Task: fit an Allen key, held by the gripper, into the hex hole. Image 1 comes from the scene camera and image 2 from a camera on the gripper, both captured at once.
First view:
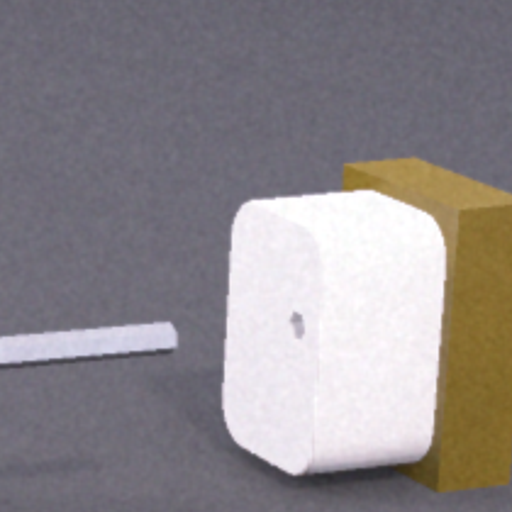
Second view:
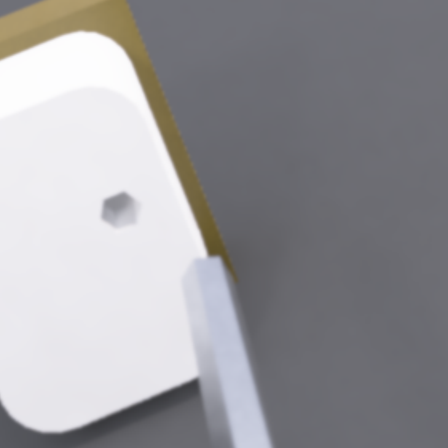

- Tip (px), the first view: (171, 338)
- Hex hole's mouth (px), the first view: (296, 327)
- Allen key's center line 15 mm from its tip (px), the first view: (92, 345)
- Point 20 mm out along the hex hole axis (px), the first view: (197, 337)
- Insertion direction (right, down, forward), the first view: [0.95, -0.11, 0.28]
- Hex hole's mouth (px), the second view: (120, 211)
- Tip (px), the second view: (206, 276)
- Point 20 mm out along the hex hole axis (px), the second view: (134, 285)
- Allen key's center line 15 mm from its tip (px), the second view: (225, 357)
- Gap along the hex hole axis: 29.8 mm
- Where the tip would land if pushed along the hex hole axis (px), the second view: (170, 168)
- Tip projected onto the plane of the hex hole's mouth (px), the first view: (321, 322)
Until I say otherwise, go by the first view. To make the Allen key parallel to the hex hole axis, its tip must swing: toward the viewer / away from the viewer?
Away
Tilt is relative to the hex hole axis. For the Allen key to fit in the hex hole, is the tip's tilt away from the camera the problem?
No
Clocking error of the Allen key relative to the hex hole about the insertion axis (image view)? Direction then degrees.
CW 21 deg
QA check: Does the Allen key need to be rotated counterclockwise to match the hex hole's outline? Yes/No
Yes
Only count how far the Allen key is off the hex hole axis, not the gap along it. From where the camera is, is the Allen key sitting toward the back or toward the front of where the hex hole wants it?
front
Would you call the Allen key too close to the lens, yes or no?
Yes
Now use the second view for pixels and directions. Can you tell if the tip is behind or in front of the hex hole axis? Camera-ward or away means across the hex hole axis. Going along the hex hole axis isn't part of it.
In front
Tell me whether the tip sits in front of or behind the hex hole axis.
In front
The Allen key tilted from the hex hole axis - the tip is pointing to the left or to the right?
Right
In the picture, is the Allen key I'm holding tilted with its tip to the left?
No
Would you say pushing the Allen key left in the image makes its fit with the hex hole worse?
No
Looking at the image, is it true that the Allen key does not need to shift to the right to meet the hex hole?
Yes
